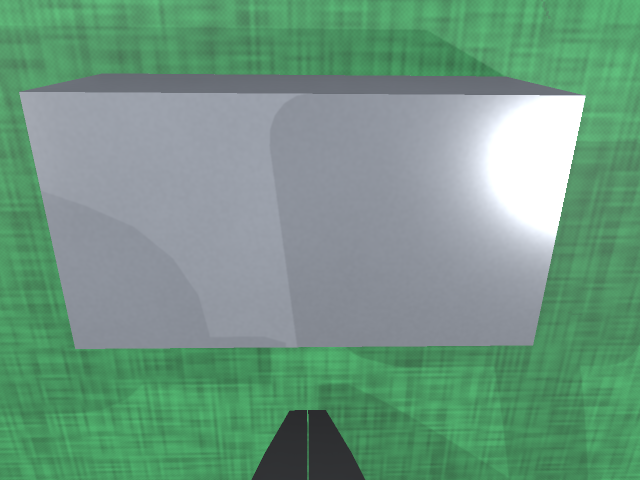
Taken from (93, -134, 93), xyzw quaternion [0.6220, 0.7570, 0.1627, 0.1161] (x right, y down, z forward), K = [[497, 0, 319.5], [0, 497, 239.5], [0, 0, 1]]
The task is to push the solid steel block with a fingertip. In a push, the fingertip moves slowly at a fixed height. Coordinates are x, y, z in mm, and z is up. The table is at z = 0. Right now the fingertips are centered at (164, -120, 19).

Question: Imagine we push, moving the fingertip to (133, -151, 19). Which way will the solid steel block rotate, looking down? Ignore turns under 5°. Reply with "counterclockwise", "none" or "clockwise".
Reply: clockwise
